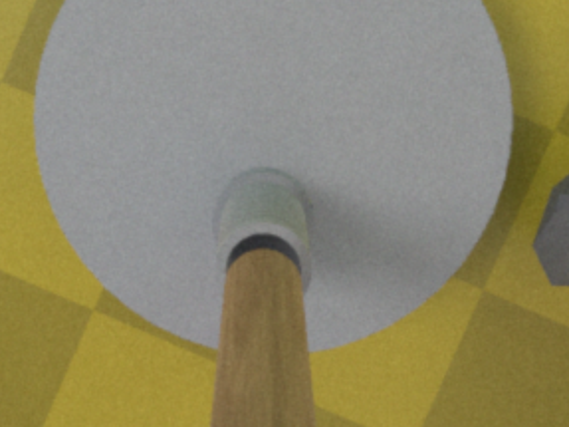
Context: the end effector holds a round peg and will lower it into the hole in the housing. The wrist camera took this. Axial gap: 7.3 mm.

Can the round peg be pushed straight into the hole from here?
Yes. It's lined up and straight, so push it straight in.

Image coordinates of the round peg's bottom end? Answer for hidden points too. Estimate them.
[263, 285]

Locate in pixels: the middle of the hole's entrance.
[263, 270]

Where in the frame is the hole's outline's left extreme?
[225, 270]

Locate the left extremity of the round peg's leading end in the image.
[231, 285]

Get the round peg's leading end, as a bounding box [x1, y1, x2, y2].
[231, 253, 295, 316]

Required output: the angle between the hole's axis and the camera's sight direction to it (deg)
21.4°

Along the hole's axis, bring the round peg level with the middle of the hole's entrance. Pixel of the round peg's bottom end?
[263, 270]

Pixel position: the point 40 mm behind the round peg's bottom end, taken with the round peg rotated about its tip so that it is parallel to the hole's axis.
[263, 393]

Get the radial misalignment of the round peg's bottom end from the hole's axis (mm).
0.1 mm
